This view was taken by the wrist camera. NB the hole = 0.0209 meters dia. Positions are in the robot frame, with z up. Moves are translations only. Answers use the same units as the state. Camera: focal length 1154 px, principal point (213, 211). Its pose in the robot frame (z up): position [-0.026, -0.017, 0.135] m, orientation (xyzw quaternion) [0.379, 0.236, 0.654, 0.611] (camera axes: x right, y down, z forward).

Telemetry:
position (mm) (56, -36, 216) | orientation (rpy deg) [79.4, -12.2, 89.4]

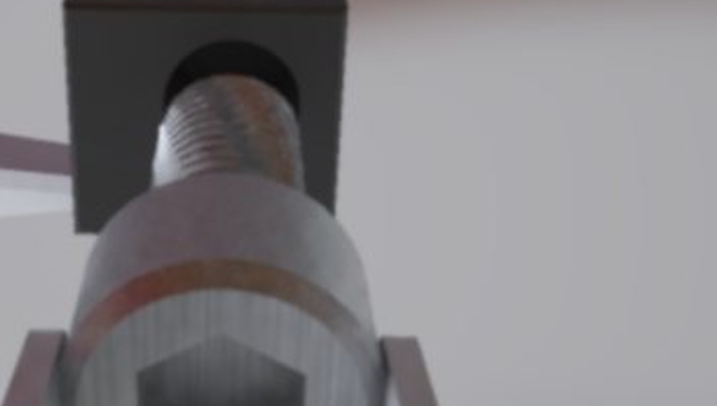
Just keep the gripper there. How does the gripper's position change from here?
(0, 0, 0)
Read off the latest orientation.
[79.4, -12.2, 89.4]
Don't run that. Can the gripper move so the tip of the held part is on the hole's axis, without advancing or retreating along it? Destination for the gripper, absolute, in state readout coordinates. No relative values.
(56, -36, 216)
